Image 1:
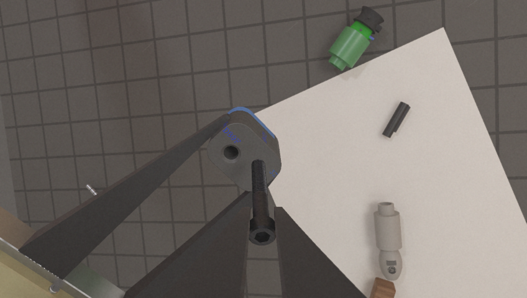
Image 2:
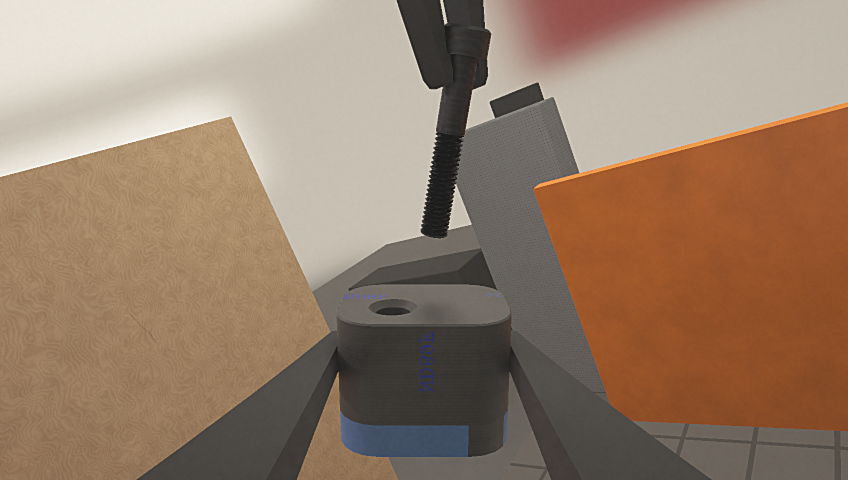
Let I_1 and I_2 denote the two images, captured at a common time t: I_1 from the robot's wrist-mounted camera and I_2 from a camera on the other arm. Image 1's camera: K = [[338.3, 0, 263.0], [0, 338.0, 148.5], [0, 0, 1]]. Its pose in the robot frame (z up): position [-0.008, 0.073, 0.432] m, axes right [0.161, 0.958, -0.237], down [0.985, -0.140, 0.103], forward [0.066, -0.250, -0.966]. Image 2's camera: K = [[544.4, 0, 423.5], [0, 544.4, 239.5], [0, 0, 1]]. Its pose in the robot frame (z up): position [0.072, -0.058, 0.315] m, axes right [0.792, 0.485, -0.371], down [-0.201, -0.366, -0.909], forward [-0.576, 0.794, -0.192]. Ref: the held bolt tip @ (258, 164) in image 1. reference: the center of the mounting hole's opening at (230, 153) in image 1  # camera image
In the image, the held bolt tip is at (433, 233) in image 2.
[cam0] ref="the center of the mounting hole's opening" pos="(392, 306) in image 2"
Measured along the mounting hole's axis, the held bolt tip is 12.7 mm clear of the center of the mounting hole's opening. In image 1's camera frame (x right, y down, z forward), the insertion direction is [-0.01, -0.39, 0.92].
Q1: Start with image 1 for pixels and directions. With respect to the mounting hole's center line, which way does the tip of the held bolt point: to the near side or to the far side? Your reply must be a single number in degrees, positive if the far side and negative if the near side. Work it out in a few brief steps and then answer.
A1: If it were straight, the held bolt would be seen about 25° from end-on
It's seen about 35° from end-on
Its tail end leans 35 - 25 = 10° to the far side, so its tip points to the near side
=> -10

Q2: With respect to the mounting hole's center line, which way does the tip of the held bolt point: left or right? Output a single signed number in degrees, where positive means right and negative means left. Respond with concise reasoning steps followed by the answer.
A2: Tip at (258, 164)
30 mm back along its center line: (261, 213)
If it were straight, that would be at (257, 201)
The difference has a component of 4.8 px right
At about 2.86 px/mm, that's 4.8 / 2.86 = 1.7 mm
Its tail end leans asin(1.7 / 30) = 3° that way, so its tip points left
=> -3

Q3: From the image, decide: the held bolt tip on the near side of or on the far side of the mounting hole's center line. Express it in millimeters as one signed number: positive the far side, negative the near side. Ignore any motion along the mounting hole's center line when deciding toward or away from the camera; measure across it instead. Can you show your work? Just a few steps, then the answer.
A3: Image 1: tip at (258, 164), mounting hole at (230, 153)
Image 2: tip at (433, 233), mounting hole at (392, 306)
Let g be the gap along the axis, d the offset away from image 1's camera, and s the offset to the right in image 1
s ≈ 12.6 mm
In image 1 it looks 2.1 mm out along the axis: 0.41 g + 0.91 d - 0.09 s = 2.1
In image 2 it looks 15.0 mm out along the axis: 0.94 g - 0.27 d + 0.2 s = 15.0
Solving: g = 12.7 mm, d = -2.1 mm
=> -2.1
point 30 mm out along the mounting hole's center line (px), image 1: (224, 185)
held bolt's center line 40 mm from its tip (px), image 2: (466, 32)
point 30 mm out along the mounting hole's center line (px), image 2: (390, 153)
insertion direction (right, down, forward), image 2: [0.00, 0.98, 0.22]
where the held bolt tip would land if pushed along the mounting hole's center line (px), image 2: (433, 291)
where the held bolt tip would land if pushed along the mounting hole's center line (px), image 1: (258, 152)

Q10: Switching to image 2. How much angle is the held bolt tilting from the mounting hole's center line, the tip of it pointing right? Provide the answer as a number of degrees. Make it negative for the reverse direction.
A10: -8

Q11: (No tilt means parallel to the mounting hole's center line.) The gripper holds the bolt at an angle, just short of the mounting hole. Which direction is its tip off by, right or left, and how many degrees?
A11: Left, 8 degrees
